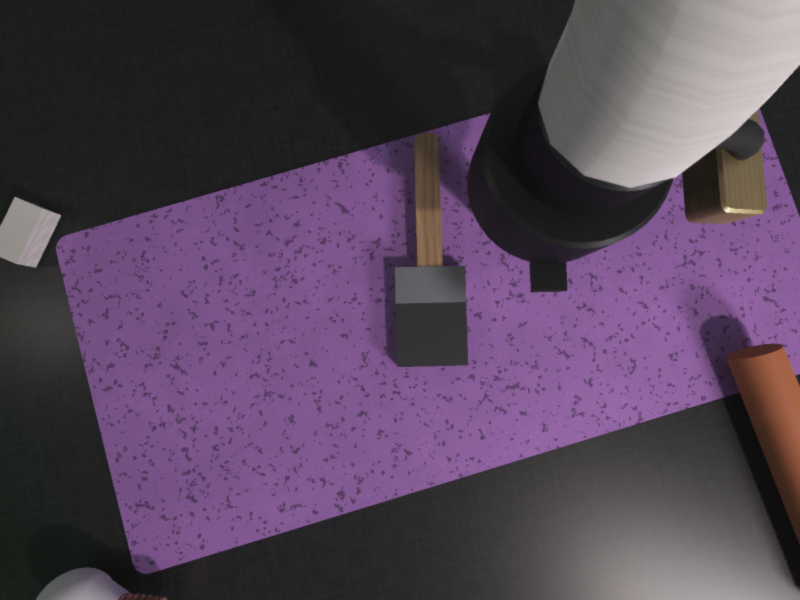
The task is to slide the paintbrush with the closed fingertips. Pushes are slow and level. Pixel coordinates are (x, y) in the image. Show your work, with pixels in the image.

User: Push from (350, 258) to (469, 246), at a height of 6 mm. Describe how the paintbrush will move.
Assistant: Center of mass: (429, 273)
Looking along the push, its line passes 17 mm left of the center of mass.
Pushing on the left turns it clockwise.
Answer: It slides, and turns clockwise by about 30° (seen from above).
